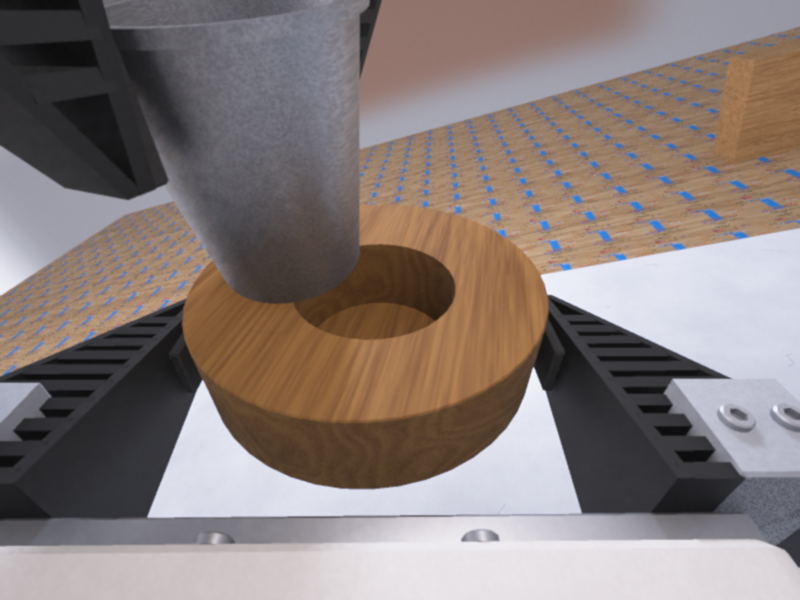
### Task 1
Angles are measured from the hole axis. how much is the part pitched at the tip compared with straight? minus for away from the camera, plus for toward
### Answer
-8.6°

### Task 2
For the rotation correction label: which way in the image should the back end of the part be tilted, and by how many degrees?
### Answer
Right, 2.9°

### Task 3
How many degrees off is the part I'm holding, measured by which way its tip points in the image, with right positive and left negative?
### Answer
2.9°

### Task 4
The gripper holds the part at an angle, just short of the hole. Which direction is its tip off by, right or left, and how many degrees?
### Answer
Right, 2.9 degrees

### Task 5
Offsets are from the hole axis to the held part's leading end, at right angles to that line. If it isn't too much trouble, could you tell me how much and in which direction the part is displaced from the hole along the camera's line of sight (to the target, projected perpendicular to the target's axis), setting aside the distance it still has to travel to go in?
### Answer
11.0 mm away from the camera

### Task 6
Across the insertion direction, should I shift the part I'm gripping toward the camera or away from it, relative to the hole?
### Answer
I should shift it toward the camera.

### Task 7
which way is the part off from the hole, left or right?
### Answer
left
